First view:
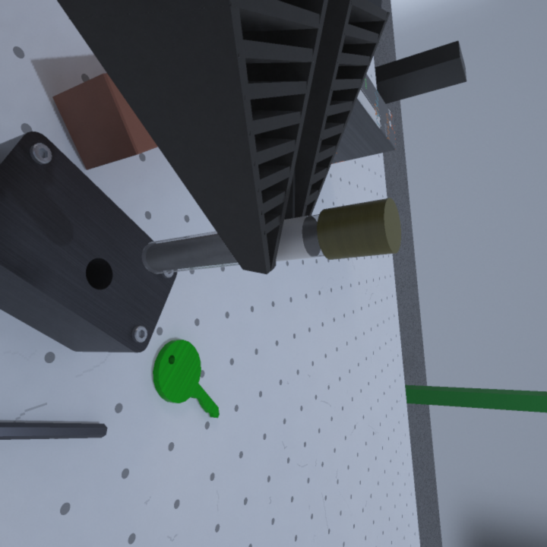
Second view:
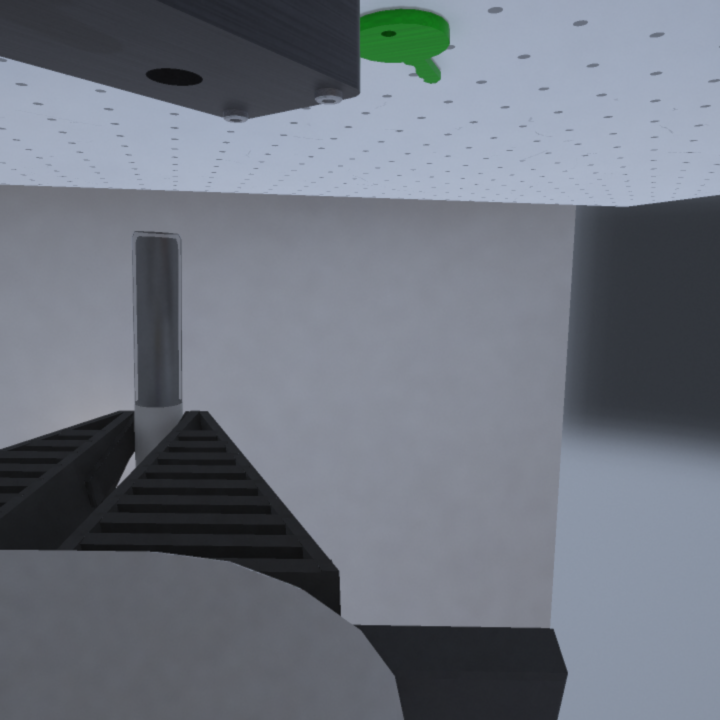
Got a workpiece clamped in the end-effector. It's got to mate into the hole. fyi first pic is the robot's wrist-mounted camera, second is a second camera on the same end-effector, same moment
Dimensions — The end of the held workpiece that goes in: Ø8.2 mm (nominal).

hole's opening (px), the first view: (99, 273)
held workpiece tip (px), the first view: (153, 257)
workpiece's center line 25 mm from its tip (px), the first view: (231, 247)
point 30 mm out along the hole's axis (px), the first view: (177, 264)
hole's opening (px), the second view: (174, 77)
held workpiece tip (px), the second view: (157, 232)
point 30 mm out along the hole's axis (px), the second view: (184, 255)
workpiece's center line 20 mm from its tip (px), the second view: (158, 346)
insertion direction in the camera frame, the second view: [0.00, -0.99, -0.17]
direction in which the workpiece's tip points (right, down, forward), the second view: [0.05, -0.99, -0.16]
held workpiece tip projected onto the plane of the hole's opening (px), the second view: (146, 70)
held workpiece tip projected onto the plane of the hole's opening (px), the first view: (85, 267)

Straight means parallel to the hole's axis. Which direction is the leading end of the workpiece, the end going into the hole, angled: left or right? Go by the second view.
right

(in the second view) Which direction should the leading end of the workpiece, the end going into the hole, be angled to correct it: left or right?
left

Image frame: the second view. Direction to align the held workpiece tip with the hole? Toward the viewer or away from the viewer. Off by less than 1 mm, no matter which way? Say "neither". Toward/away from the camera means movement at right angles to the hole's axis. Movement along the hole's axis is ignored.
away

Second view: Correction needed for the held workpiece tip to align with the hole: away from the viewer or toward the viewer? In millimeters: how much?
2 mm away

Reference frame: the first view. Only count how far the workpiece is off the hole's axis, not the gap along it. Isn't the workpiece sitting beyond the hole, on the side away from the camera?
No

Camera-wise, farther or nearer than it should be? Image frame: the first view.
Nearer
